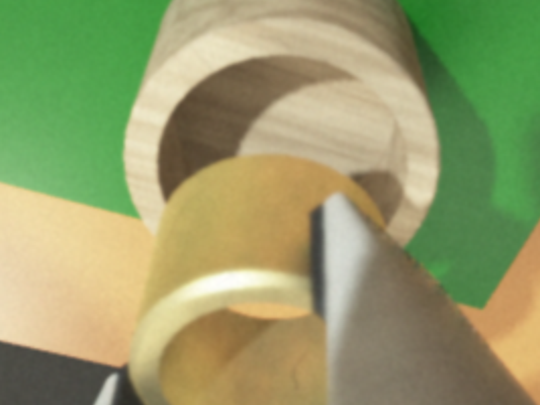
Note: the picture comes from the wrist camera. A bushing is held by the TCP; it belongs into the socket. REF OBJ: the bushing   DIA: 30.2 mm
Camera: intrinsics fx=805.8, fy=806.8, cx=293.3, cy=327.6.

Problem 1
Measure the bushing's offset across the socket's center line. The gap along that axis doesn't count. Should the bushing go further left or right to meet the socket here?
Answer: right
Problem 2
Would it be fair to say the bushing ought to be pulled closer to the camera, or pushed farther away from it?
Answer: pulled
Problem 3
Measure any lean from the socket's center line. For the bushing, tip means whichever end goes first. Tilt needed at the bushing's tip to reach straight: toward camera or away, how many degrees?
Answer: Away, 3°
